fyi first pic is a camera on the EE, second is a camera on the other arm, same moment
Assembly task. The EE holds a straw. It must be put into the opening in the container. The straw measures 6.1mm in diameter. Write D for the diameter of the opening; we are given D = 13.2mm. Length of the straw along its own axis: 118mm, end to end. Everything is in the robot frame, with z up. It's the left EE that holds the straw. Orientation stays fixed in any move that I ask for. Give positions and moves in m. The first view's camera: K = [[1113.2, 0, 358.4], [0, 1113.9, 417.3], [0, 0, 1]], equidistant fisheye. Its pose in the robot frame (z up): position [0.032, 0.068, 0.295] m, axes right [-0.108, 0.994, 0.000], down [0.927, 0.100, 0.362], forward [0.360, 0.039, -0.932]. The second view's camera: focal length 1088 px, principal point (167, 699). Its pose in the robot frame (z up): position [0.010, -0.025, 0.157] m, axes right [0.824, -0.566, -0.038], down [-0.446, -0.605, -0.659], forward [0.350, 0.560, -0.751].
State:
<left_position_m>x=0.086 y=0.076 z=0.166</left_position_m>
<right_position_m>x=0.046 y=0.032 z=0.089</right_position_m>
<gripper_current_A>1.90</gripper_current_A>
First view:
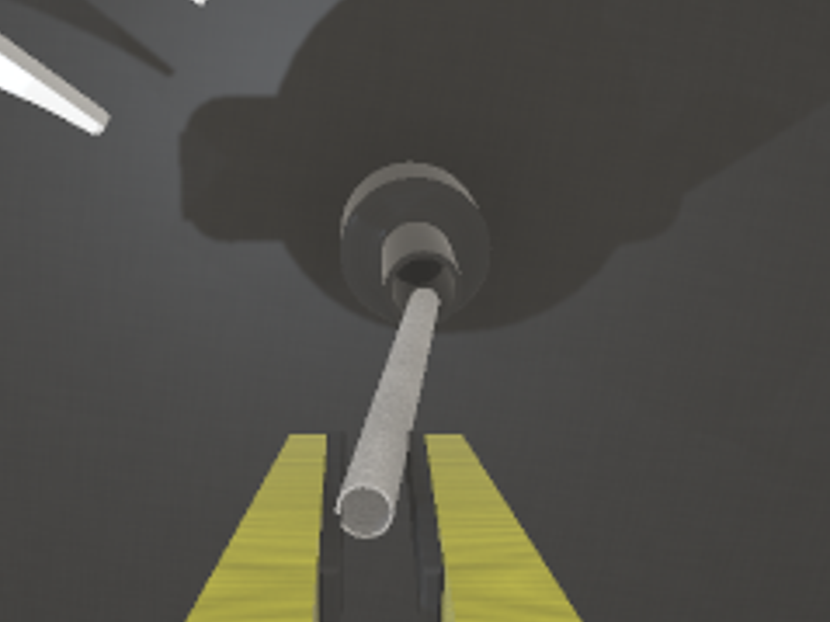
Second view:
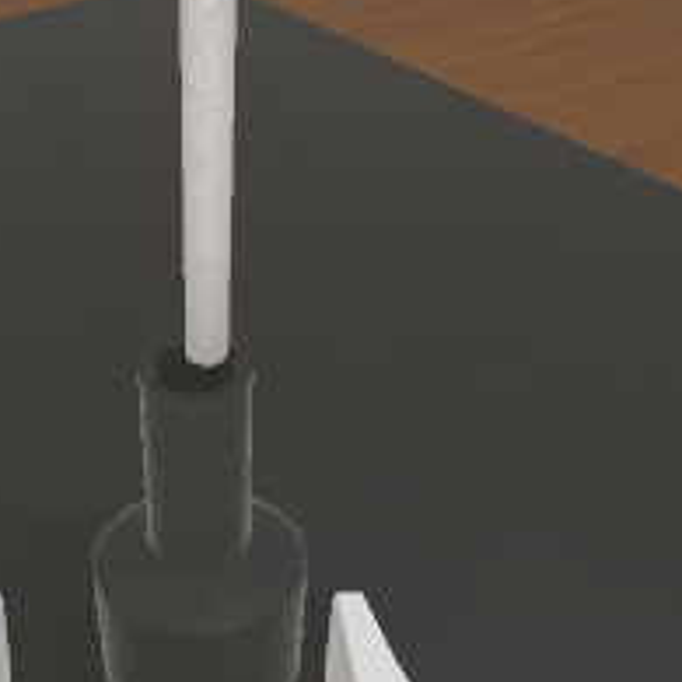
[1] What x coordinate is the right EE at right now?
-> 0.046

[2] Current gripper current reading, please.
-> 1.90 A

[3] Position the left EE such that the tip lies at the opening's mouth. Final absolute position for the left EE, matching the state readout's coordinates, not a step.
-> x=0.084 y=0.076 z=0.164
